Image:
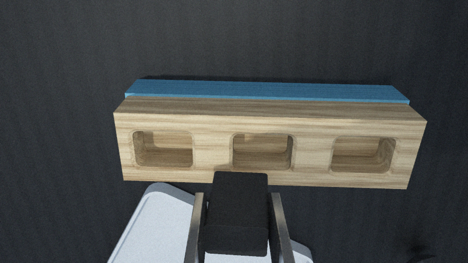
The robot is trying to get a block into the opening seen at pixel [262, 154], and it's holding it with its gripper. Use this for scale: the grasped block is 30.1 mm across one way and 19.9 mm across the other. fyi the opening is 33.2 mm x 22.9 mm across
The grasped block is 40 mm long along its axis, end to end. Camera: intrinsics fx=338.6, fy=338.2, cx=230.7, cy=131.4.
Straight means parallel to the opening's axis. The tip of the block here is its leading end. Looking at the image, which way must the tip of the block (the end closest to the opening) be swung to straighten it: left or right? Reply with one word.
left

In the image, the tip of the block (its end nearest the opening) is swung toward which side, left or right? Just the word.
right

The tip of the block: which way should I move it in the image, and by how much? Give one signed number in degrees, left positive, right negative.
3°

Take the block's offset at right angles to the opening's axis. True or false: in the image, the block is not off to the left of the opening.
False

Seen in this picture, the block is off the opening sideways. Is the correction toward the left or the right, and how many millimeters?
Toward the right, 13 mm

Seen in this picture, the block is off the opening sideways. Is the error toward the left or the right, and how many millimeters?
Toward the left, 13 mm

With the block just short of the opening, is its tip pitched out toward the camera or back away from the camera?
Out toward the camera

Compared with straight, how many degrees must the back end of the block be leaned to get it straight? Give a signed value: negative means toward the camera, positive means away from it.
-4°

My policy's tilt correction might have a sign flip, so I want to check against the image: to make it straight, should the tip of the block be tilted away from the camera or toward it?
The tip should be tilted away from the camera.

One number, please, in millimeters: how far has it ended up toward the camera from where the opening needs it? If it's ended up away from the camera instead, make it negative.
-19 mm

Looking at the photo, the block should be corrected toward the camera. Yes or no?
Yes
